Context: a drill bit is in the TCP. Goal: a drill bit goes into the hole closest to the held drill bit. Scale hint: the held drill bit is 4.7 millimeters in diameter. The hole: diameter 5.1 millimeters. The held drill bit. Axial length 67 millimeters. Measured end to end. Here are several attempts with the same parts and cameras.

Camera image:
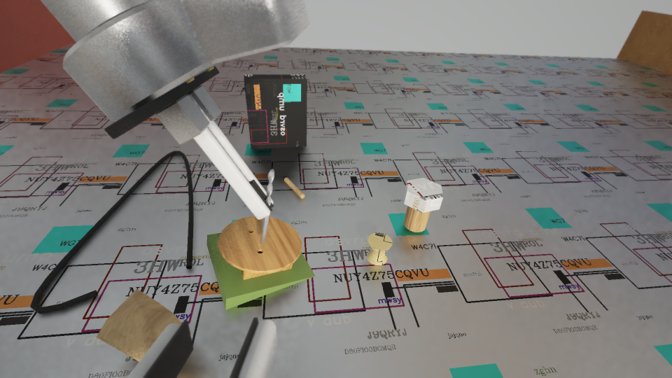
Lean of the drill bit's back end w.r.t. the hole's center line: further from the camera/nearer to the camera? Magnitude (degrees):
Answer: 0 degrees
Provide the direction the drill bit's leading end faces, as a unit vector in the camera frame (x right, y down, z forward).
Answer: [-0.21, 0.84, 0.50]

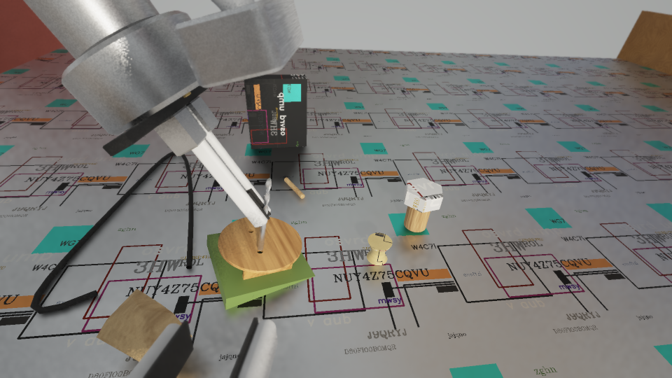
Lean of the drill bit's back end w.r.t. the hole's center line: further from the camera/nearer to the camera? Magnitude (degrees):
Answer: further, 1 degree
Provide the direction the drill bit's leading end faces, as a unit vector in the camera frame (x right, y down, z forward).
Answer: [-0.21, 0.84, 0.50]
